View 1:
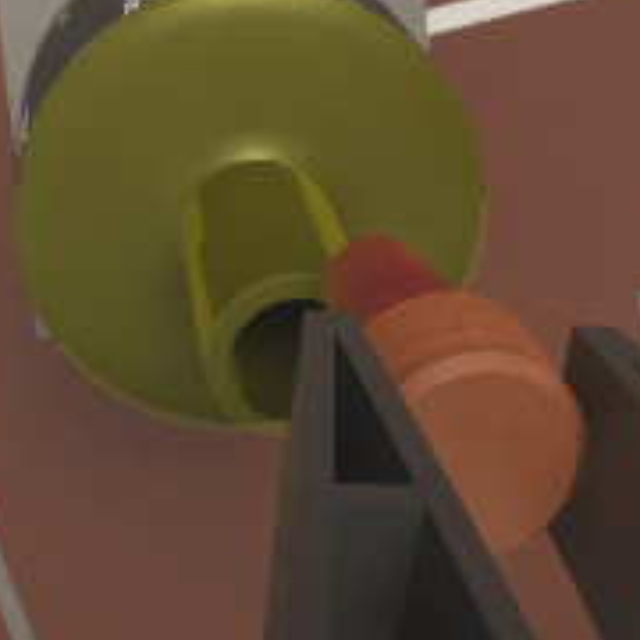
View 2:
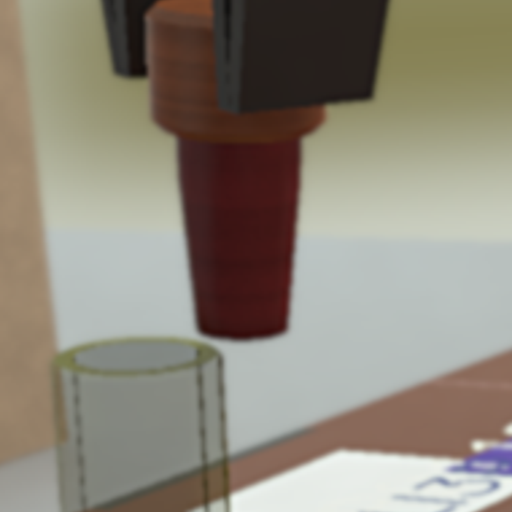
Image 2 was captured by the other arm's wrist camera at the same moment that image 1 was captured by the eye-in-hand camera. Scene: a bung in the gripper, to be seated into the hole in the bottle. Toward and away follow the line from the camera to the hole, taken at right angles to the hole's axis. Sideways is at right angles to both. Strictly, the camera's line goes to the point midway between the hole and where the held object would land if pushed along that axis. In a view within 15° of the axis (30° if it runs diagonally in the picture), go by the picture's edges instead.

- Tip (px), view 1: (374, 284)
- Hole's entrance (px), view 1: (296, 361)
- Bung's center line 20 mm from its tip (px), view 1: (431, 387)
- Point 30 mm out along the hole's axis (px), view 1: (346, 536)
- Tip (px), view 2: (242, 329)
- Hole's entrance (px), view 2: (136, 355)
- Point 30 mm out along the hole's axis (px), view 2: (119, 56)
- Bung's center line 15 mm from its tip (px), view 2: (239, 183)
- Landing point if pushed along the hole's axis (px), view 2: (243, 351)
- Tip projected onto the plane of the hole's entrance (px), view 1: (369, 274)

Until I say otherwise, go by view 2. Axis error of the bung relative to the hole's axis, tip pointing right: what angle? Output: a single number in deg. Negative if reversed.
-1

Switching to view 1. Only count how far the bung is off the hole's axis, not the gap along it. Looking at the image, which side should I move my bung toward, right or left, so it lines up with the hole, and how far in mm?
Left, 8.9 mm

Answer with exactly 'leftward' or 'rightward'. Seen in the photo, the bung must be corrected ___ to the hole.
leftward

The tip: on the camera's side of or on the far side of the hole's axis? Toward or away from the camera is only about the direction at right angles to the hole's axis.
Camera's side
